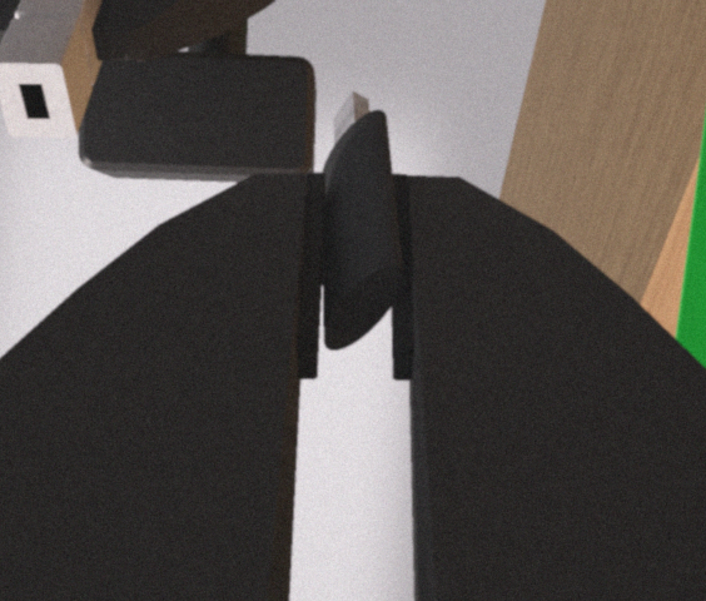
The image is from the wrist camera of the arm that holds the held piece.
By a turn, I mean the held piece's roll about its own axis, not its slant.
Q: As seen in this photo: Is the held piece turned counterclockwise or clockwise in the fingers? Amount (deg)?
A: clockwise, 31 degrees

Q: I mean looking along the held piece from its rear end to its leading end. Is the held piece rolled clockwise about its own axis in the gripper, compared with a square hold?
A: yes

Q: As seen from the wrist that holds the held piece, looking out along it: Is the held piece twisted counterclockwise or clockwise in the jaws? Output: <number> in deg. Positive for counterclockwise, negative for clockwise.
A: -31

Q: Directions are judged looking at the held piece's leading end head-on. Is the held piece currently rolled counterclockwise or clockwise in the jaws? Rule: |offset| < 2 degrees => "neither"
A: counterclockwise
